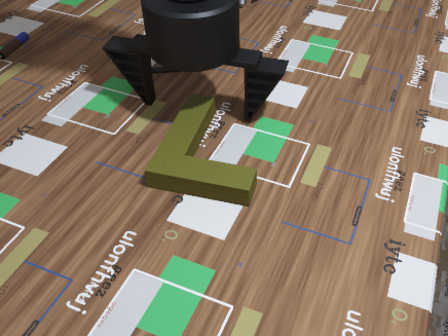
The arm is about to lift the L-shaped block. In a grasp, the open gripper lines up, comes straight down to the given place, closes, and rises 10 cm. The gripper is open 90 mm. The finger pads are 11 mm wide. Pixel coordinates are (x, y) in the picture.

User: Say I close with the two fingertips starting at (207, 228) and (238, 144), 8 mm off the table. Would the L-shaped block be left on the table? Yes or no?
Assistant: No
